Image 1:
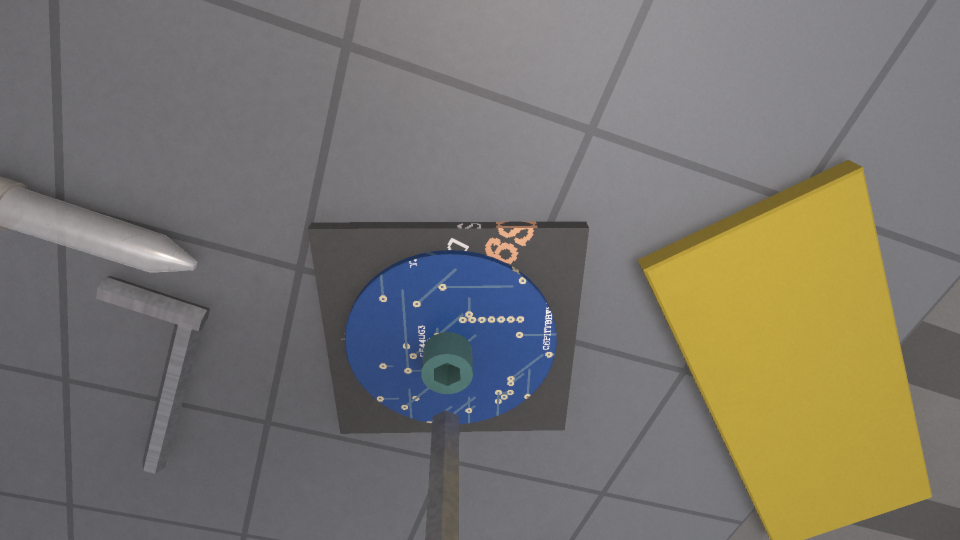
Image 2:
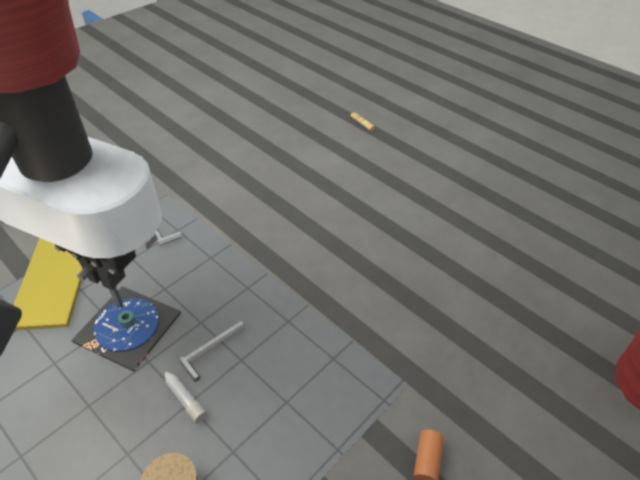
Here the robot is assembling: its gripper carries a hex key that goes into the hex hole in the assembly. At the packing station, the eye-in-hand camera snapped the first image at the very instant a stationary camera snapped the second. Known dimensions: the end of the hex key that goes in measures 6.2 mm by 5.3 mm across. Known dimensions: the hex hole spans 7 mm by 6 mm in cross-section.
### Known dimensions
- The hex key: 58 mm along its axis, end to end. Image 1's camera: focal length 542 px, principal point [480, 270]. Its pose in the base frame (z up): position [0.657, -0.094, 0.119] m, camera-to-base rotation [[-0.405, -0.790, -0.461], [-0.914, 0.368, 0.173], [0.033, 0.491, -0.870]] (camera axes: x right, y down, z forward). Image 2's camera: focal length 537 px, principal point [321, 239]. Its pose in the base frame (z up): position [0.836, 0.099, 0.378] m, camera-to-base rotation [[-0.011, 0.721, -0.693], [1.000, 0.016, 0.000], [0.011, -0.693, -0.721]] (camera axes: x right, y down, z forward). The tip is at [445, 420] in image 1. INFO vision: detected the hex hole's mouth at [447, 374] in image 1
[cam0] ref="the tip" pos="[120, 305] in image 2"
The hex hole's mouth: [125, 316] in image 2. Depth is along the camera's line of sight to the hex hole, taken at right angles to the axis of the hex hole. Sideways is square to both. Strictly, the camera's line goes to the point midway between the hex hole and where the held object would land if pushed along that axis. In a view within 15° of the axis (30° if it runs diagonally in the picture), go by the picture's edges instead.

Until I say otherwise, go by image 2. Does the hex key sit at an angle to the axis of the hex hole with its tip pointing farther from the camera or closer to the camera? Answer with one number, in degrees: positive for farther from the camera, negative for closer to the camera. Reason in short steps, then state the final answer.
If it were straight, the hex key would be seen about 41° from end-on
It's seen about 41° from end-on
Its tail end leans 41 - 41 = 0°
Answer: 0
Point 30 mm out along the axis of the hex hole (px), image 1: [443, 483]
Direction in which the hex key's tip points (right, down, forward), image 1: [-0.03, -0.49, 0.87]
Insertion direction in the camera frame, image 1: [-0.03, -0.49, 0.87]
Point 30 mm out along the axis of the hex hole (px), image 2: [115, 293]
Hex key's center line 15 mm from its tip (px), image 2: [114, 294]
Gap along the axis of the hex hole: 14.9 mm
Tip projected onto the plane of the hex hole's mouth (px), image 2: [124, 317]
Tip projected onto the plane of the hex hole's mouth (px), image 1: [447, 372]
